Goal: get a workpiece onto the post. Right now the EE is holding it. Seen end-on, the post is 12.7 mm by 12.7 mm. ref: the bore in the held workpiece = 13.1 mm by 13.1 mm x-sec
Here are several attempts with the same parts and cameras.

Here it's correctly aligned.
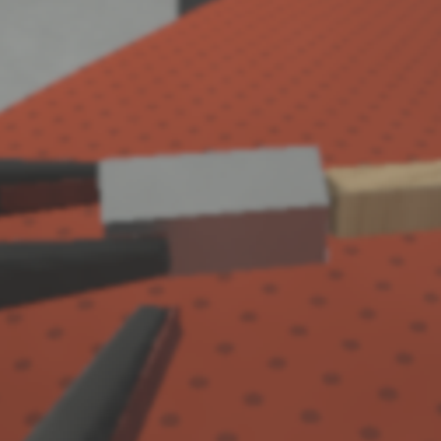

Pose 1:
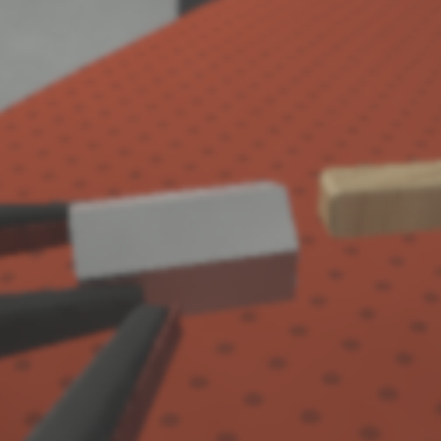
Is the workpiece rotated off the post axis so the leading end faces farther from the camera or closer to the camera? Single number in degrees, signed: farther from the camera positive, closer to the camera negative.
3
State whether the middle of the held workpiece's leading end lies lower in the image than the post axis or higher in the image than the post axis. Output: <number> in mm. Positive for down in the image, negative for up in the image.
7.4
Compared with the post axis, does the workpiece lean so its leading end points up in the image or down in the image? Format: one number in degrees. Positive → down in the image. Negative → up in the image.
-2

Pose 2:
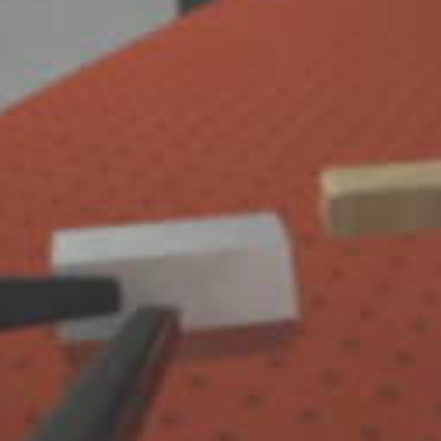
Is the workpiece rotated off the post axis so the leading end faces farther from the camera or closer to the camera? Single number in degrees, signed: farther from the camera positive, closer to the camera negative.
0
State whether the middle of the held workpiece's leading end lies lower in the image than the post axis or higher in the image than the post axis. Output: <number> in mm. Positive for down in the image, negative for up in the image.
16.7
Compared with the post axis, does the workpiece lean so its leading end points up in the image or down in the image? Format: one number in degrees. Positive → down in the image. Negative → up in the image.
0
